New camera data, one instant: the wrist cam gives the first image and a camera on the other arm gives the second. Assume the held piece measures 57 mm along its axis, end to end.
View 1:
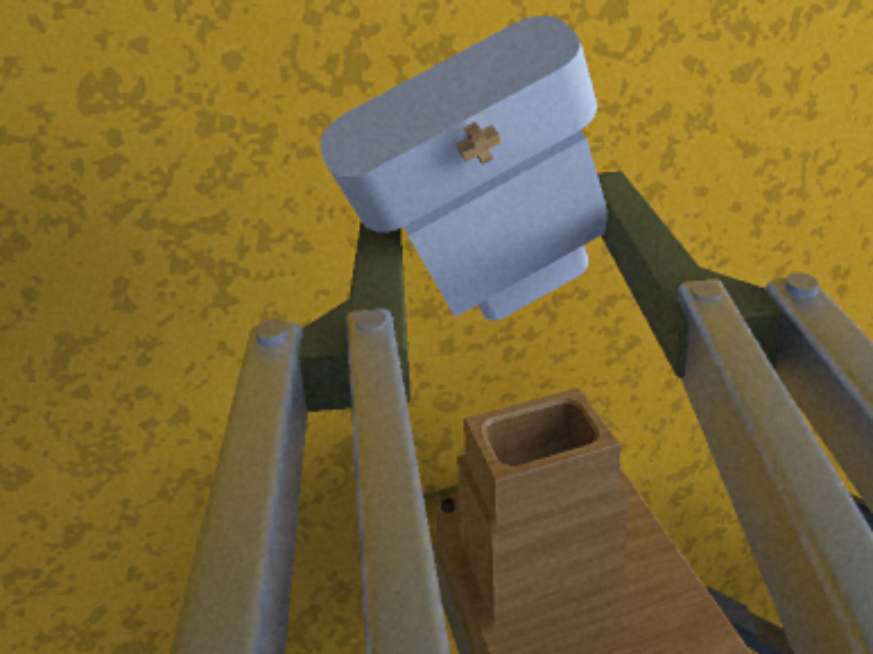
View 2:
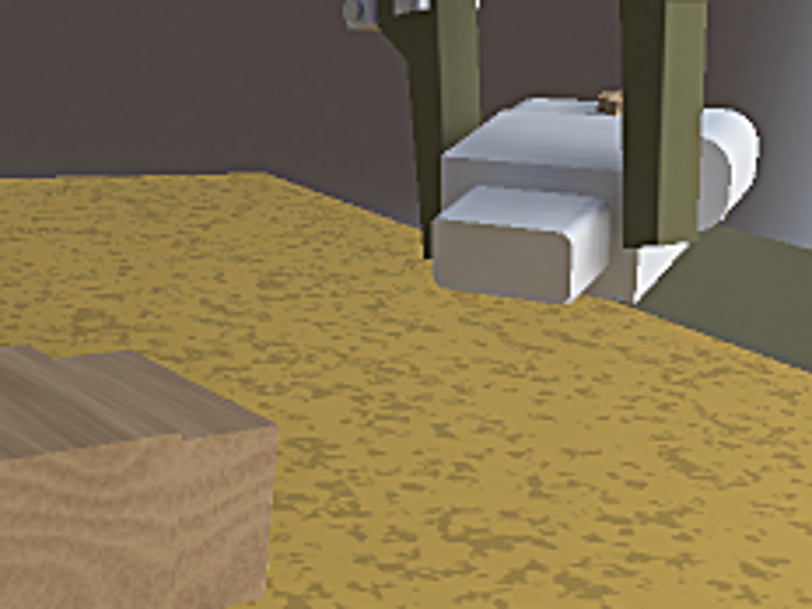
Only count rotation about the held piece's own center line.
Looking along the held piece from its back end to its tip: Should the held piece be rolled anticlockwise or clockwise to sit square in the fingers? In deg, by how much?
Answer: Clockwise, 16 degrees
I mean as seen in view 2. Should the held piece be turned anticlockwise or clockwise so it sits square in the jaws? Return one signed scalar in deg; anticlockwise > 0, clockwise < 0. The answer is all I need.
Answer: 16
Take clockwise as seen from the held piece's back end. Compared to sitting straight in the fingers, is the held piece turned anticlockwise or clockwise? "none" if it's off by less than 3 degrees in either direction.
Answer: Anticlockwise
